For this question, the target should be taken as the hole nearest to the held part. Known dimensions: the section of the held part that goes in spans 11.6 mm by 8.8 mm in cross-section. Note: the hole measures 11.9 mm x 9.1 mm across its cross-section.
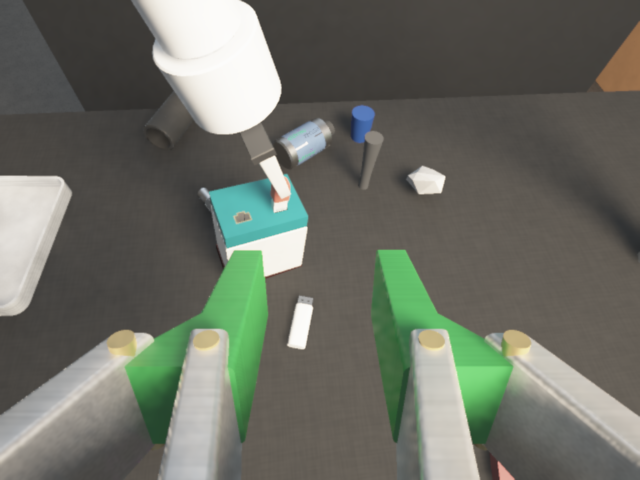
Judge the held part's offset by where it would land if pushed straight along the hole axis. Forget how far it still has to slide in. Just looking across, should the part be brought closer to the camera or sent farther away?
farther away
